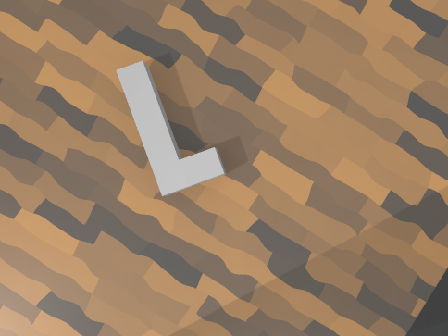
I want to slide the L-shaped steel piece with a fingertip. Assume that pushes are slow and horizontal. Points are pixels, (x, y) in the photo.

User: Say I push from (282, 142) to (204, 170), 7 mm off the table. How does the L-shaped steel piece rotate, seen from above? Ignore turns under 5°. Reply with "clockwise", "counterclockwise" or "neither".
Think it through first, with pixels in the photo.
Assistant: In the photo, it goes mostly left.
The center of mass is at (165, 138).
The push's line passes below the center of mass.
Pushing left, below the center of mass, turns it clockwise.
Answer: clockwise
